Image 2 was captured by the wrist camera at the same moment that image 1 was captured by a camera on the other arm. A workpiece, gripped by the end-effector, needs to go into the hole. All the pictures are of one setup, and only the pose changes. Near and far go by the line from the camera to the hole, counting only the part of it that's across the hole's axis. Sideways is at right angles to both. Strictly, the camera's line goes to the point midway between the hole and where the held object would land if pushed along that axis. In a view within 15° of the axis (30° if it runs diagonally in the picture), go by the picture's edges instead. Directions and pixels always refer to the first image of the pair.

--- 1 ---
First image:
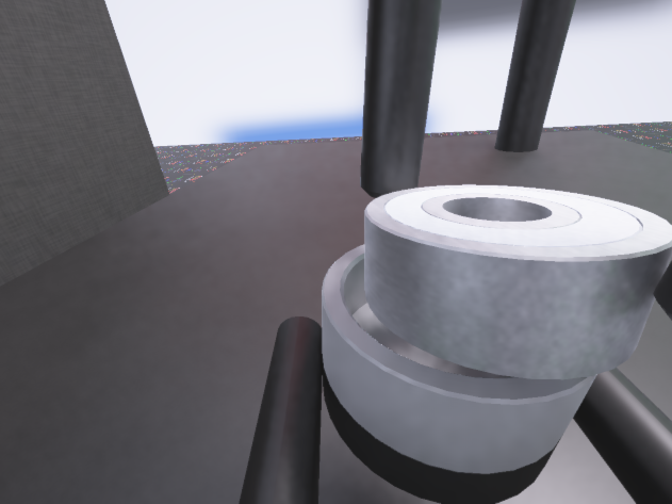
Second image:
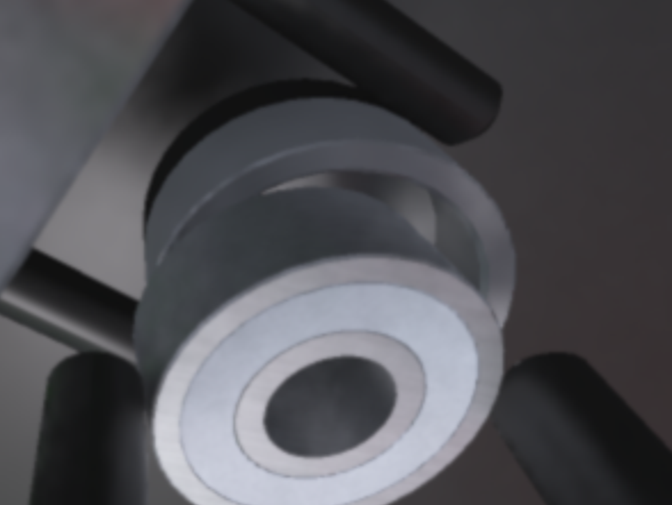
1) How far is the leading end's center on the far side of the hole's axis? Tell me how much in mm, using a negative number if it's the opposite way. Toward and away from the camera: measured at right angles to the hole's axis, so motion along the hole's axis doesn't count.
-3

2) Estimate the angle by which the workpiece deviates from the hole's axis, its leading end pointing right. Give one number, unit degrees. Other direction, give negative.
5.1

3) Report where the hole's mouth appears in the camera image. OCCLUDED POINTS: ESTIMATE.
[447, 289]

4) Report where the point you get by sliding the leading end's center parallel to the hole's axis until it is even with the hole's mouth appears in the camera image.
[476, 308]

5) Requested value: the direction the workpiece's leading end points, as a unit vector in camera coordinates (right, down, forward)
[0.04, 0.93, 0.36]

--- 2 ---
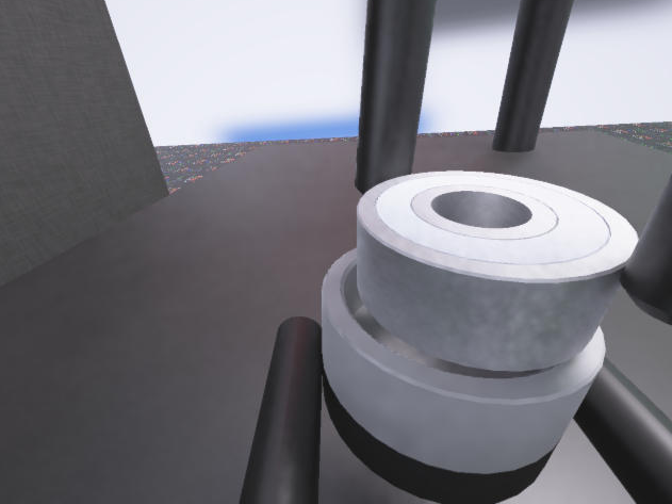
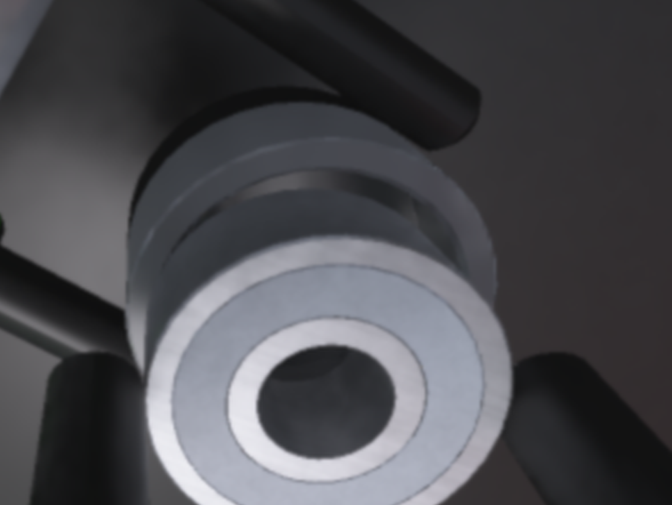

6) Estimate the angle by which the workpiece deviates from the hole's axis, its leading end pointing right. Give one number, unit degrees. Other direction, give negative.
1.0

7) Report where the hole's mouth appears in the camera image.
[447, 289]

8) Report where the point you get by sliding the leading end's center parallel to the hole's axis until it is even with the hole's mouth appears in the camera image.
[460, 292]

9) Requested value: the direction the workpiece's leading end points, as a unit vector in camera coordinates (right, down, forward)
[0.04, 0.86, 0.51]

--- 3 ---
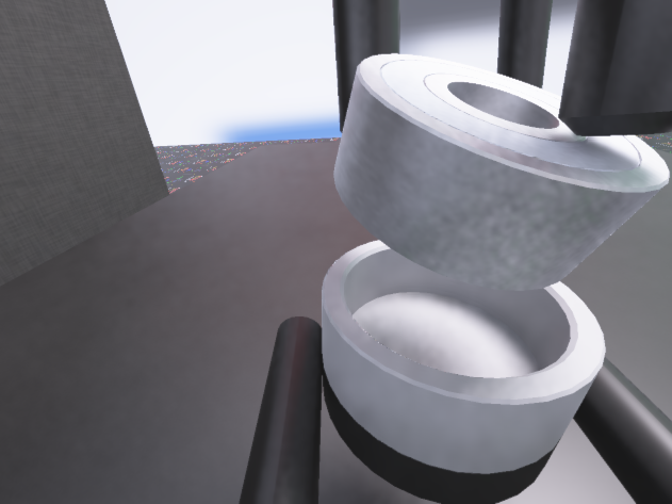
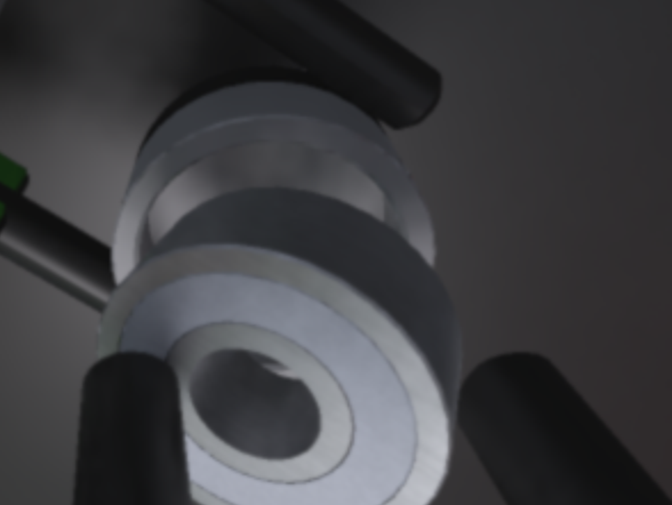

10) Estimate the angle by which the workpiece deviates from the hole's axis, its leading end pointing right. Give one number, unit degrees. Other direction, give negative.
-16.4

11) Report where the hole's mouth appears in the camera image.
[447, 289]

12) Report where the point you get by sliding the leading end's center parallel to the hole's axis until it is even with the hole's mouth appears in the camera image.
[433, 288]

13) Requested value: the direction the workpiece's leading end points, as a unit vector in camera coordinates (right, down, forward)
[-0.19, 0.71, 0.68]

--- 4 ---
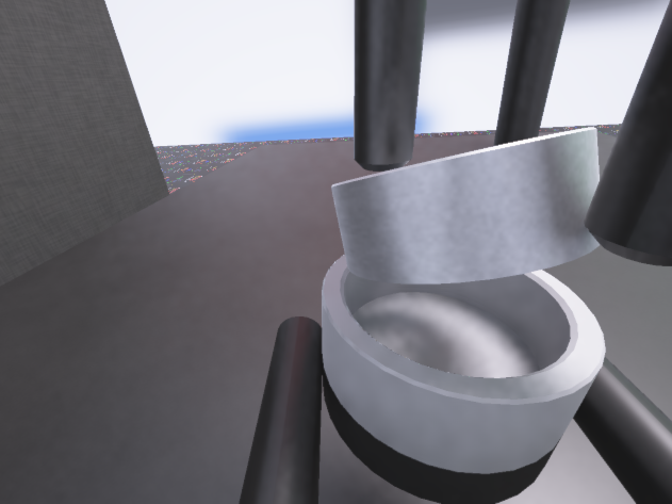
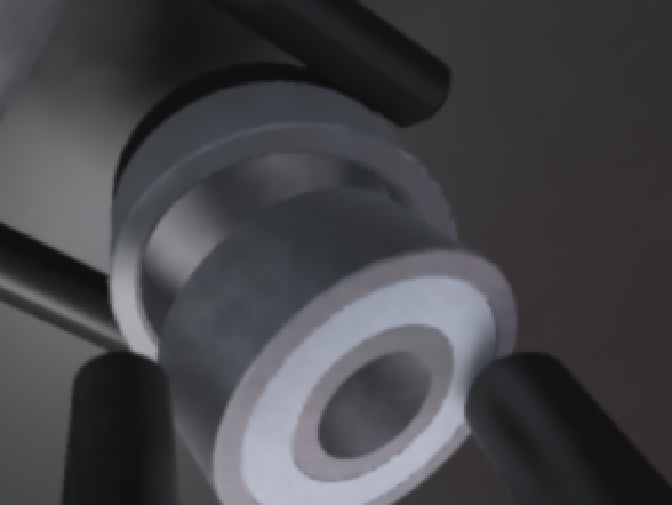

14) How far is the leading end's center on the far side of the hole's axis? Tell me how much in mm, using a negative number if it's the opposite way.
0

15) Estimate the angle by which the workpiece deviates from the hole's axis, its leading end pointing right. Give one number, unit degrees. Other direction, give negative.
18.2

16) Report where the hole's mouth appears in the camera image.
[447, 289]

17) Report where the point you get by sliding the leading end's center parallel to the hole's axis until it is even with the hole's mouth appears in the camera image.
[446, 289]

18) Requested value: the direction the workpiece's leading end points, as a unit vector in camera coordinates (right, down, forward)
[0.21, 0.96, 0.17]
